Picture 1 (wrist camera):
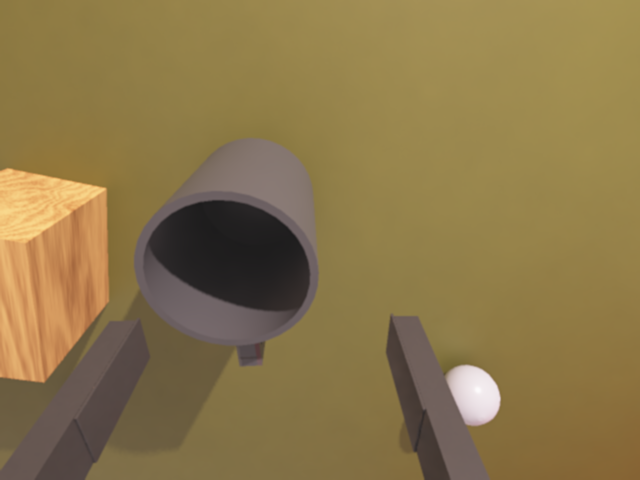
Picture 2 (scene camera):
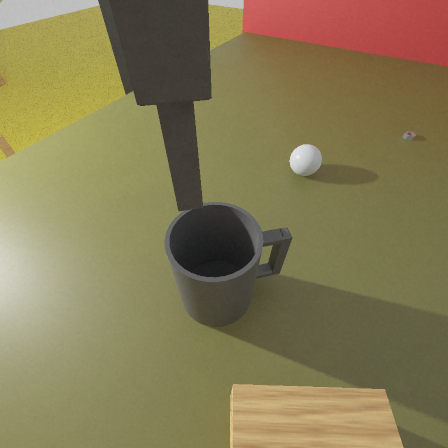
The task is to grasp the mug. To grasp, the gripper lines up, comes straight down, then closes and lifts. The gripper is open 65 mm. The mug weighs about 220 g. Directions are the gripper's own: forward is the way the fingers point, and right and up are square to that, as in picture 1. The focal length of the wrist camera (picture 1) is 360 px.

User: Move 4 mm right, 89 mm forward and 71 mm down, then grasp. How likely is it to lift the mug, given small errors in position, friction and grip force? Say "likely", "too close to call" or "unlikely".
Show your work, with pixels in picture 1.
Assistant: Open fingertips: [238, 325] and [350, 323]
Their height above the table: 58 mm
Way in: clear.
The fingers overlap it by 26 mm from their tips.
Width at the pads: 16 mm
Once gripped, the pads press on it head-on.
Weight: about 220 g
Center of mass: [248, 233], 51 mm horizontally from the middle of where it's gripped
The pads can hold that.
Answer: likely

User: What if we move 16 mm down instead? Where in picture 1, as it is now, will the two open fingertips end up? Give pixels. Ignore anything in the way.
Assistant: [157, 381] and [382, 375]

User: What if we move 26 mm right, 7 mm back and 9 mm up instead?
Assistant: [237, 327] and [503, 322]
